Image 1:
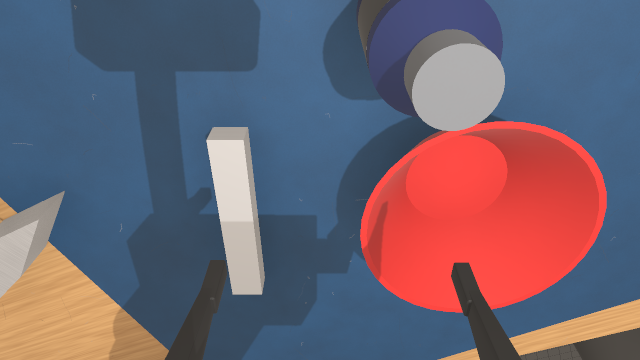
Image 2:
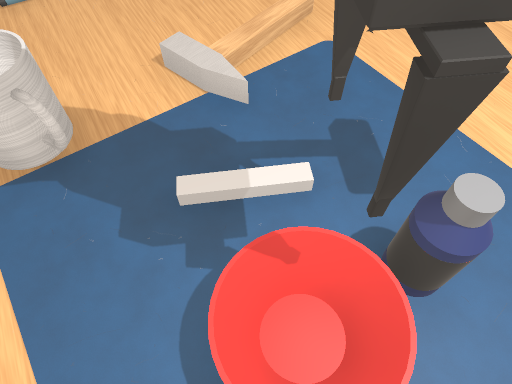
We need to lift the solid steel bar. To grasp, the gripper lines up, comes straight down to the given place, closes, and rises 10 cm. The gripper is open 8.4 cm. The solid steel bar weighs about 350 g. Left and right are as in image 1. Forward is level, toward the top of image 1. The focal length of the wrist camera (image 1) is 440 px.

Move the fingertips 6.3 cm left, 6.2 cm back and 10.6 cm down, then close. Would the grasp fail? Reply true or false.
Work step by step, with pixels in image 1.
Open fingertips: (172, 223) and (300, 224)
Their height above the table: 1.4 cm
Way in: clear.
The fingers overlap it by 0.3 cm from their tips.
Width at the pads: 2.0 cm
Once gripped, the pads press on it head-on.
Weight: about 350 g
Center of mass: (239, 218), 0.1 cm horizontally from the middle of where it's gripped
The pads can hold that.
Answer: false

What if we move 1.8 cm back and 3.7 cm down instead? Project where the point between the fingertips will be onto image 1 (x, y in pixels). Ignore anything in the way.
(336, 241)

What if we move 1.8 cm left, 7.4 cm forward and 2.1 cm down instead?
(287, 53)

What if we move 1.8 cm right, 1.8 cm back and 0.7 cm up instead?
(384, 315)

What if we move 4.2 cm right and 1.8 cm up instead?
(463, 307)
